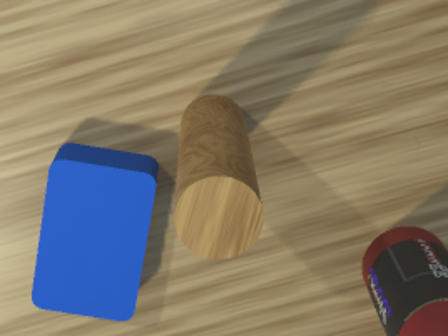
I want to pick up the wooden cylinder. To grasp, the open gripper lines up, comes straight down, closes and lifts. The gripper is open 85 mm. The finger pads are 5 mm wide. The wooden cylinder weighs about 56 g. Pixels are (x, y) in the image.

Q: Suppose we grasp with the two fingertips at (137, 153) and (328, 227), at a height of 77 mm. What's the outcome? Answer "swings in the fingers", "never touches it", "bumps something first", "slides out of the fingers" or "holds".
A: holds
